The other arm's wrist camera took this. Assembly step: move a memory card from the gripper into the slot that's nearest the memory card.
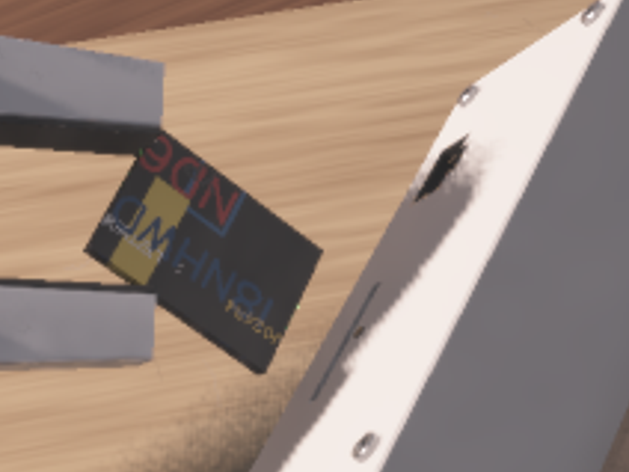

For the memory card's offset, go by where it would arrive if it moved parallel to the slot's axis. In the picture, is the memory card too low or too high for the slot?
It's too low in the picture.
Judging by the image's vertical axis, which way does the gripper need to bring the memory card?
Up
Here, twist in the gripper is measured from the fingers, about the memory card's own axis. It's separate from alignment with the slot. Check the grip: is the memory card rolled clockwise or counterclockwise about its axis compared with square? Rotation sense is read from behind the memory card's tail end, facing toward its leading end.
counterclockwise
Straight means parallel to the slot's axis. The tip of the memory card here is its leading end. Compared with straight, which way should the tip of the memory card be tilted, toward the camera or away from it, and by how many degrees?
Toward the camera, 3°
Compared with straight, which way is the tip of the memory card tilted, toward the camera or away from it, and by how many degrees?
Away from the camera, 3°
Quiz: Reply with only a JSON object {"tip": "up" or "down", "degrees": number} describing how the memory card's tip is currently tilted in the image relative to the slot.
{"tip": "up", "degrees": 3}
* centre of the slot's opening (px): (345, 340)
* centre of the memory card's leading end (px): (292, 312)
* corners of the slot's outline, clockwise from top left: (373, 285), (381, 280), (316, 399), (308, 403)
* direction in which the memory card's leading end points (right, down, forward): [0.75, 0.56, 0.36]
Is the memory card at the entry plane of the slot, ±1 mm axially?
no
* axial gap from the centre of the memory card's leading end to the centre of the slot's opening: 9.3 mm
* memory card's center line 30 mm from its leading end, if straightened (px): (137, 185)
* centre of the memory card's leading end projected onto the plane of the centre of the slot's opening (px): (338, 350)
